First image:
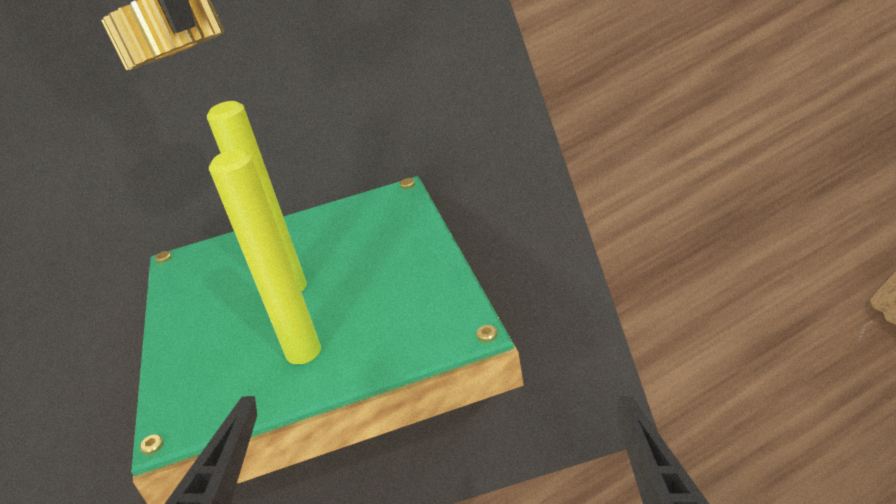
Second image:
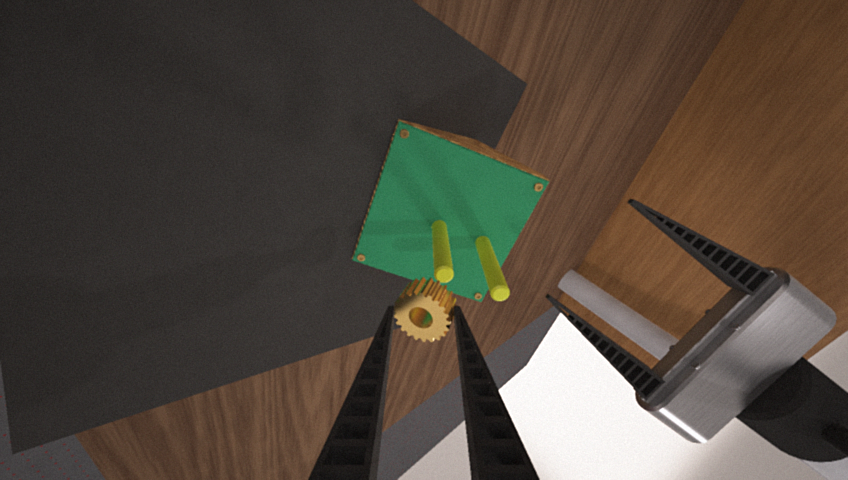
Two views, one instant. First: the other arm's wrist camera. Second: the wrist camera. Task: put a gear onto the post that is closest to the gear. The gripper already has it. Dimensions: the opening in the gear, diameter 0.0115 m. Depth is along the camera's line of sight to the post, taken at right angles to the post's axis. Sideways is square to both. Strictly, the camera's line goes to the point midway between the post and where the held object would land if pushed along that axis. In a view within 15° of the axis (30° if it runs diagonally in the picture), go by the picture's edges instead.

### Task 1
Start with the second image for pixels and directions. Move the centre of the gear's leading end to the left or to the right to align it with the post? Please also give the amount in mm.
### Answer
right, 7.9 mm
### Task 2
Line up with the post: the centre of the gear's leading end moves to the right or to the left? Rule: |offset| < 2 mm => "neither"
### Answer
right
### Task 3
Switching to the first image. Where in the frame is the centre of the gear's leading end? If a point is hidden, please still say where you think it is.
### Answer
[176, 50]
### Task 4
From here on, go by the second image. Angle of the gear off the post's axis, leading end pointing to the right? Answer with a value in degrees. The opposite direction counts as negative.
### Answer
+18.9
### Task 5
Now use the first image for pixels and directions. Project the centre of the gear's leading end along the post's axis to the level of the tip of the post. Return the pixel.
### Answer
[198, 107]
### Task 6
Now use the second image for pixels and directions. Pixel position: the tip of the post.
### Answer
[443, 275]
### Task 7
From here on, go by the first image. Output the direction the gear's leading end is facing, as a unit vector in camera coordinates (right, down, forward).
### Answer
[0.36, 0.89, 0.30]
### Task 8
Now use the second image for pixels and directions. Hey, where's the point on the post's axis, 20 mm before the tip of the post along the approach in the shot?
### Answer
[446, 298]
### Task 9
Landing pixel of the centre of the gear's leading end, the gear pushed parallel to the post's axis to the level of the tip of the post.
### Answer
[429, 282]
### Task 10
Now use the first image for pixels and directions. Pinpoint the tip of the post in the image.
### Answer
[223, 107]
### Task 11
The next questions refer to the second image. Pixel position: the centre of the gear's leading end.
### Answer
[429, 301]
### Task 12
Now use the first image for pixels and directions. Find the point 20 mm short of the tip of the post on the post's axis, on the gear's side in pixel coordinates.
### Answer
[196, 35]
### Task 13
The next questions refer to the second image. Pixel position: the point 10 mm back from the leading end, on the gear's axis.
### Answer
[422, 313]
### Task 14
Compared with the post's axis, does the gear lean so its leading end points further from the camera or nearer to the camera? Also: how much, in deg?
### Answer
further, 1.8°
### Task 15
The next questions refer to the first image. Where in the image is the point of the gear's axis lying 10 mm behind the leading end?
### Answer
[158, 13]
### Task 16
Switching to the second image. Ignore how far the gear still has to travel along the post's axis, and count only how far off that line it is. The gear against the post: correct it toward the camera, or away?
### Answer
toward the camera
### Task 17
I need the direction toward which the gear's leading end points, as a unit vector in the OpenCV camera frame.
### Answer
[0.32, -0.41, 0.85]
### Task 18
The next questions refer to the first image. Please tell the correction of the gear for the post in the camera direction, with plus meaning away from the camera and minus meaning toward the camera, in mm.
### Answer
-6.2 mm
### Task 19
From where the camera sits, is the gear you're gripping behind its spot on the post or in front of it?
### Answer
Behind
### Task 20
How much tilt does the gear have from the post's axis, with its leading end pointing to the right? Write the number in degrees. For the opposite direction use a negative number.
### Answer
+4.4
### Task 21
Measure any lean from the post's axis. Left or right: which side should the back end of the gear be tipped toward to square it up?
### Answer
Right
